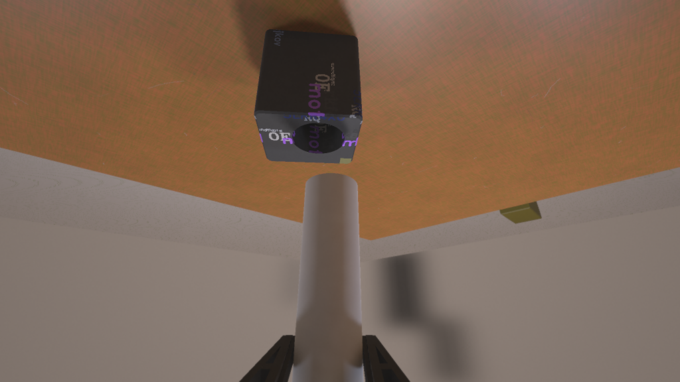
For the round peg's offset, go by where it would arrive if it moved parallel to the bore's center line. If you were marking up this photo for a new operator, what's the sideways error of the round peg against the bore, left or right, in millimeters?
Right, 8.1 mm

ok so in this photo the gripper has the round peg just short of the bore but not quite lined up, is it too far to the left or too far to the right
too far to the right

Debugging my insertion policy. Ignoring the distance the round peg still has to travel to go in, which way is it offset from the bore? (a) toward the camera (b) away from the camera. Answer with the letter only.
b

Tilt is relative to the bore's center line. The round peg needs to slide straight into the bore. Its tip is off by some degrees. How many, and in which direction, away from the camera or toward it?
3.5 degrees, away from the camera.

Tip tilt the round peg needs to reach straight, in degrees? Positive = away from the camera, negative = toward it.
-3.5°

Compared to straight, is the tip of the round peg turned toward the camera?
No
